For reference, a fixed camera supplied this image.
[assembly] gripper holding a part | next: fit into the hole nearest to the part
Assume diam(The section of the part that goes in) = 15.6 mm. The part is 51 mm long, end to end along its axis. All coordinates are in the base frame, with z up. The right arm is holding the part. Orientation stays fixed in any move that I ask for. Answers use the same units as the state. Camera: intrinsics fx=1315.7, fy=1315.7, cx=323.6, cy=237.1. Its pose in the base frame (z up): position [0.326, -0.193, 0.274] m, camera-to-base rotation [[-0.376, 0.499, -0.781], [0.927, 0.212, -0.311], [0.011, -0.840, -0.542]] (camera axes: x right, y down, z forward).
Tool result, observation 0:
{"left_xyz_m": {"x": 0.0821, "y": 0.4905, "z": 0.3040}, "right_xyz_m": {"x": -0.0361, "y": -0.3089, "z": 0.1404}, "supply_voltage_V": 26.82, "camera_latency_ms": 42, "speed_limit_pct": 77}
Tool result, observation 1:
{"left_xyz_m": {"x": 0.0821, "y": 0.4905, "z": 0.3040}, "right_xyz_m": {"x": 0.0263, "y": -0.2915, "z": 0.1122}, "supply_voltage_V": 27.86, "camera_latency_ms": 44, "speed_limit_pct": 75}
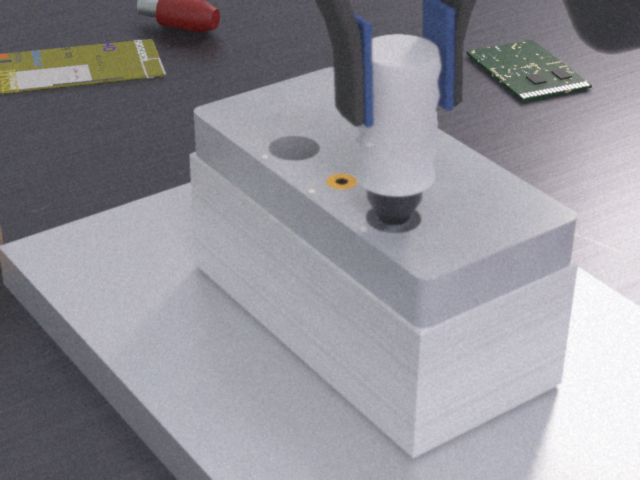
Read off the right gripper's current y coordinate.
-0.2915 m
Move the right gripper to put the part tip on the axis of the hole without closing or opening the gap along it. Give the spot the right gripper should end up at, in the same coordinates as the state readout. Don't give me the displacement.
{"x": 0.0263, "y": -0.2915, "z": 0.1122}
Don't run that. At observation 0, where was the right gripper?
{"x": -0.0361, "y": -0.3089, "z": 0.1404}
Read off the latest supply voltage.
27.86 V
